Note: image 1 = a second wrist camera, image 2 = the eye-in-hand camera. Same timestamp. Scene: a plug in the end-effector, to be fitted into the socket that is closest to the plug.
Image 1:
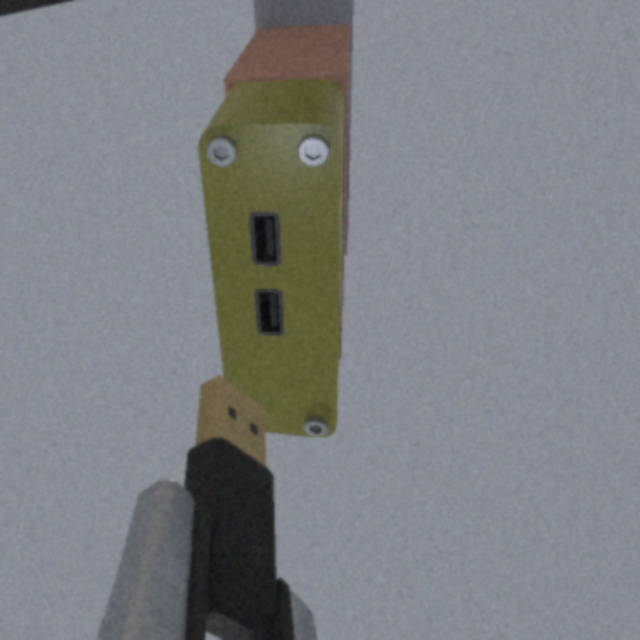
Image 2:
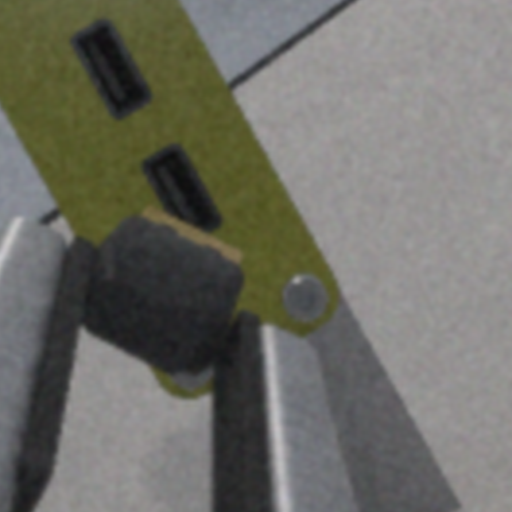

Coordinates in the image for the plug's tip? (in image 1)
[233, 396]
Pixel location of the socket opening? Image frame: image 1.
[265, 239]
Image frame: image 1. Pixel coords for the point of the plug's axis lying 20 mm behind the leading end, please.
[229, 514]
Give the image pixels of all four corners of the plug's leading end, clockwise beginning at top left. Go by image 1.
[199, 383], [220, 373], [266, 408], [246, 417]
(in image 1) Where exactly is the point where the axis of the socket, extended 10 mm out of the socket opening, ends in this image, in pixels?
[259, 263]
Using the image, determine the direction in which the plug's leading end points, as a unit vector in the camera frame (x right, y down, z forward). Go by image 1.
[0.07, -0.61, 0.79]
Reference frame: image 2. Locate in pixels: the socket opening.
[182, 193]
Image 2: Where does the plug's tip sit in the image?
[187, 246]
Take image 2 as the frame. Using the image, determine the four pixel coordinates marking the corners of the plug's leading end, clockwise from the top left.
[148, 204], [244, 252], [227, 289], [131, 241]
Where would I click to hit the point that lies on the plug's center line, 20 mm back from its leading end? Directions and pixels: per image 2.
[163, 288]
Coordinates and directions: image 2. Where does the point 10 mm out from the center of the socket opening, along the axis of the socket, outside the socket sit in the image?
[187, 209]
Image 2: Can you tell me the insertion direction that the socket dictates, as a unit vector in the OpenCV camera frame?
[-0.09, -0.01, 1.00]
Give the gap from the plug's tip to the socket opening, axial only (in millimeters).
44
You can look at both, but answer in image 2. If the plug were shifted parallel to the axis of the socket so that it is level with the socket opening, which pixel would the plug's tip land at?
[165, 167]
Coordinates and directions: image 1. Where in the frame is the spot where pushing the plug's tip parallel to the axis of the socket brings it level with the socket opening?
[267, 256]
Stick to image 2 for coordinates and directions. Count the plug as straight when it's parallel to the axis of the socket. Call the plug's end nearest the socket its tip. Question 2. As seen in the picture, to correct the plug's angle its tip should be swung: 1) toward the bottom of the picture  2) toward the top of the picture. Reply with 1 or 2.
2
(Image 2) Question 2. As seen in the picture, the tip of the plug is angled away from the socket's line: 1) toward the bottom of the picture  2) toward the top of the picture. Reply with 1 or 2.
1
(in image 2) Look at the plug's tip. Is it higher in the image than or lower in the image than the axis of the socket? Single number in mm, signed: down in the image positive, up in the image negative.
-4
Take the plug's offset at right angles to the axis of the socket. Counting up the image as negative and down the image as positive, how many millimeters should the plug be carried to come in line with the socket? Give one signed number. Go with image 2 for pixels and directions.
+4 mm
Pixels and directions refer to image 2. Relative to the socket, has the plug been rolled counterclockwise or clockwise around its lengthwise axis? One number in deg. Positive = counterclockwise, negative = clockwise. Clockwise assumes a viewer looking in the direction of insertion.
36
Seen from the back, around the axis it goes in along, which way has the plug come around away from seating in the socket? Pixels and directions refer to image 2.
Counterclockwise
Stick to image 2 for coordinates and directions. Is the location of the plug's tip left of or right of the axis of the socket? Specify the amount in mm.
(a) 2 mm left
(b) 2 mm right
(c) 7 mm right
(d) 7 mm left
a
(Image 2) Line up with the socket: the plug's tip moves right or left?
Right
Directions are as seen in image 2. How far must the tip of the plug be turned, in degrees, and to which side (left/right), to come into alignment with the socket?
11 degrees, left
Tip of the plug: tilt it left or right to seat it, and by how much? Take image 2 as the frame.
Left by 11°
